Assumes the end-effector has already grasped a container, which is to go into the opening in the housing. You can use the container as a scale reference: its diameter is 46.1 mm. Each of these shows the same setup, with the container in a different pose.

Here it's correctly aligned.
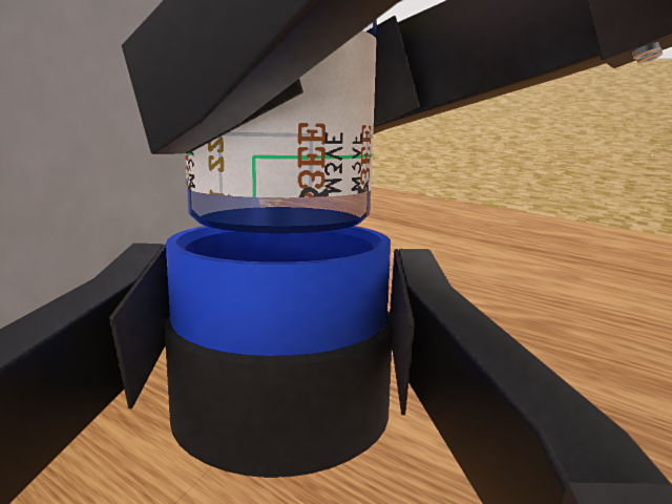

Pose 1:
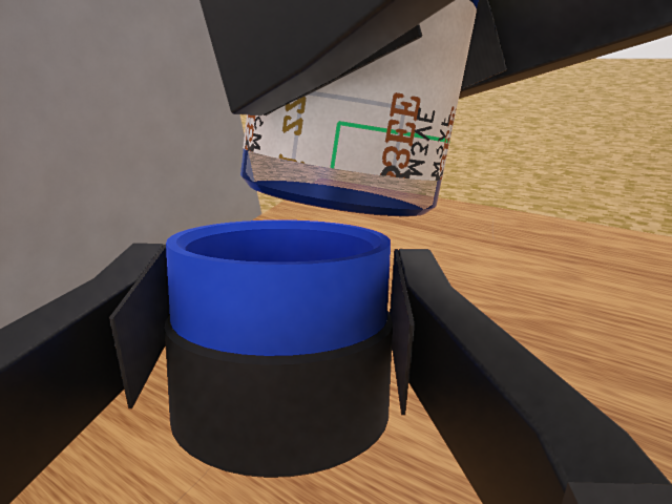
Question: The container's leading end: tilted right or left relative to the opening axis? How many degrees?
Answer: 8° left

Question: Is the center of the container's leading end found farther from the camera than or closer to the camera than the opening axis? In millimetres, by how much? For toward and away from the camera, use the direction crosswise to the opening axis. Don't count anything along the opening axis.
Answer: 10.5 mm closer

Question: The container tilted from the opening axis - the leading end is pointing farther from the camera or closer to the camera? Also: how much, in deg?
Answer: 1° farther

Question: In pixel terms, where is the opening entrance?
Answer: (280, 237)

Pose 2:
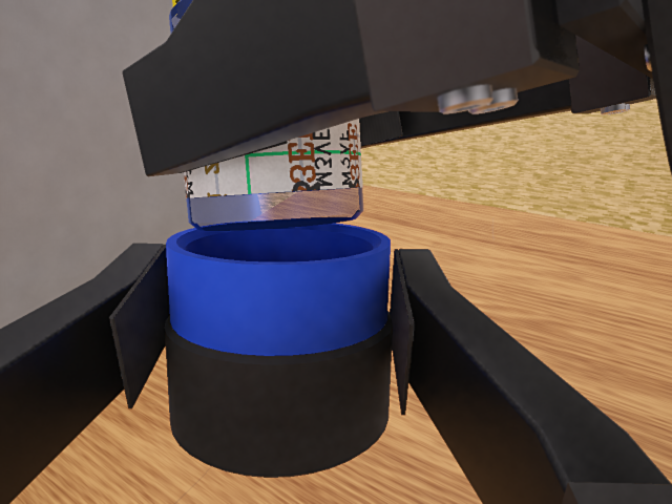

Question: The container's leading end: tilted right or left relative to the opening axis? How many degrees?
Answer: 4° right

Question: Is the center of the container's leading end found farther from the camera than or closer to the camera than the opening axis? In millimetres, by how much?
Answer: 4.3 mm farther

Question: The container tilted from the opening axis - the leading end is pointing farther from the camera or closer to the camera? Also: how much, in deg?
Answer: 7° closer

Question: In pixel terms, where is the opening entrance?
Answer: (280, 237)

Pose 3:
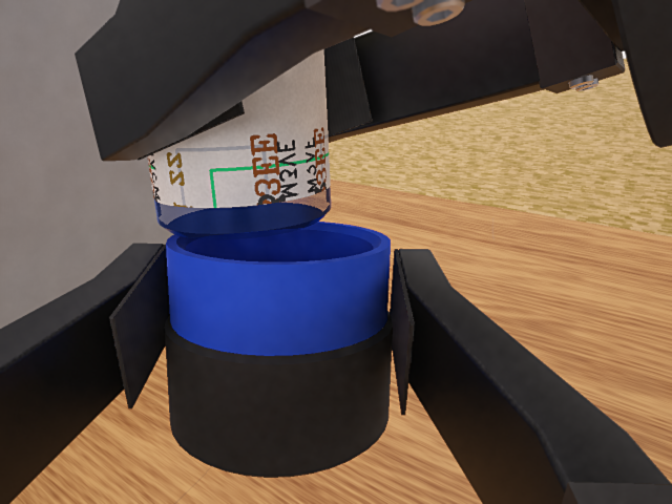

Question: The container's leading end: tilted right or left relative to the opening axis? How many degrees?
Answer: 4° right

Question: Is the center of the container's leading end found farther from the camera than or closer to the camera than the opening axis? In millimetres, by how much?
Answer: 8.1 mm farther

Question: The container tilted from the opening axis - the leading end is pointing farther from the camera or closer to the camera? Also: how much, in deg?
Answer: 4° farther

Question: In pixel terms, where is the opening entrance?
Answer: (280, 237)

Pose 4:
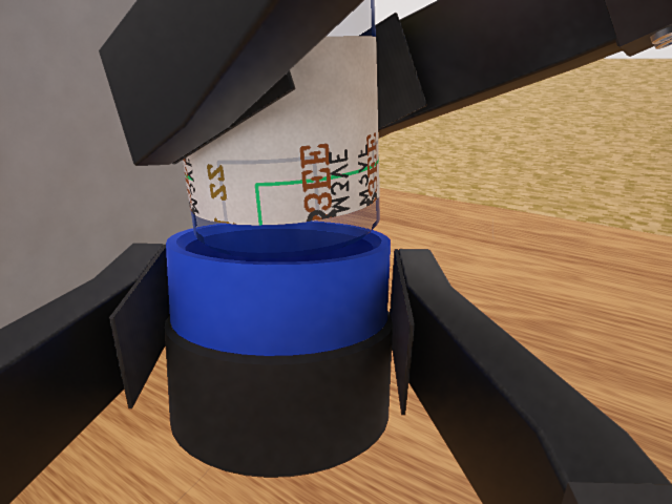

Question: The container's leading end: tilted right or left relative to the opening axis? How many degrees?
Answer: 5° right

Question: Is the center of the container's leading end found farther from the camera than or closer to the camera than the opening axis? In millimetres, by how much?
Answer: 3.9 mm closer

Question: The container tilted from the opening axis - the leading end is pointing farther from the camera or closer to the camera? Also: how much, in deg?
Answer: 7° farther

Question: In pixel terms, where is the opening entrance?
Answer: (280, 237)

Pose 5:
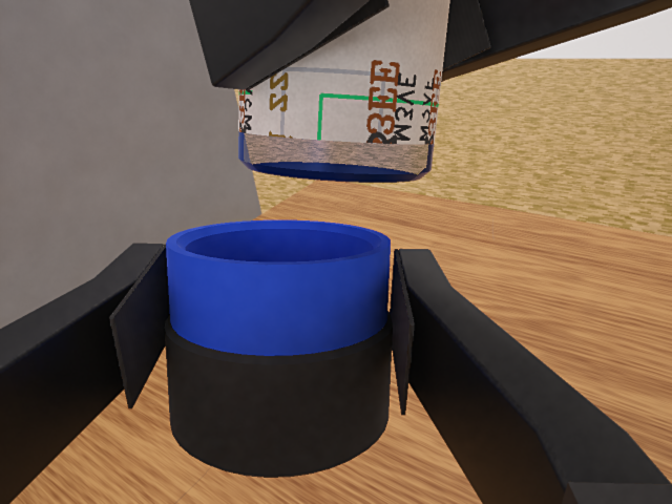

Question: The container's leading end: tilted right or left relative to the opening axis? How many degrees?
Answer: 2° left

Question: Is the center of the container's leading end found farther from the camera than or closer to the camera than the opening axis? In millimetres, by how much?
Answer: 5.9 mm closer

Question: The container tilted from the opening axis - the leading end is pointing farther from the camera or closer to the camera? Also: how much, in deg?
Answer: 2° farther

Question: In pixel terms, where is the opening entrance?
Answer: (280, 237)

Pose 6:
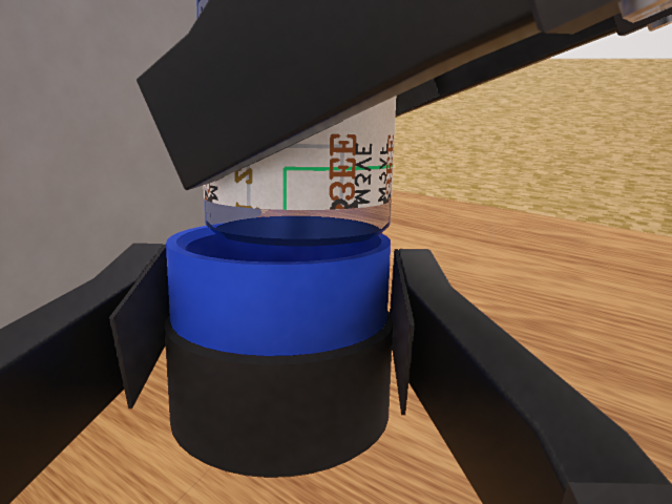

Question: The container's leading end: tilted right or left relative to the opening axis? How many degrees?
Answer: 0°

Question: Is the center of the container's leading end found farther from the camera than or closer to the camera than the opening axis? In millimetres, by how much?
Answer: 3.4 mm closer

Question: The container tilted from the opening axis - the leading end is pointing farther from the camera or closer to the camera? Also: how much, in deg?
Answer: 0°

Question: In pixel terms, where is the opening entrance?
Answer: (280, 237)

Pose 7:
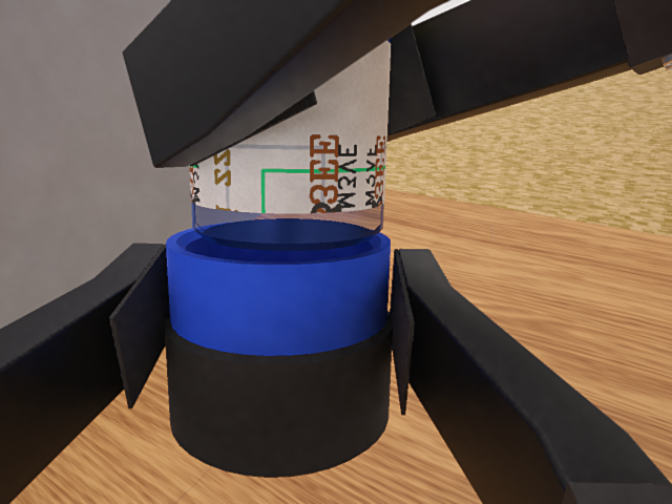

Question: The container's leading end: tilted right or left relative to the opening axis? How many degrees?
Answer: 0°

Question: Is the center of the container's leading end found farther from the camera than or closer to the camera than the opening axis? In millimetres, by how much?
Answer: 7.2 mm closer

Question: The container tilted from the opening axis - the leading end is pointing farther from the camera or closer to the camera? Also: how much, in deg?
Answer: 0°

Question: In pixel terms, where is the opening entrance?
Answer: (280, 237)
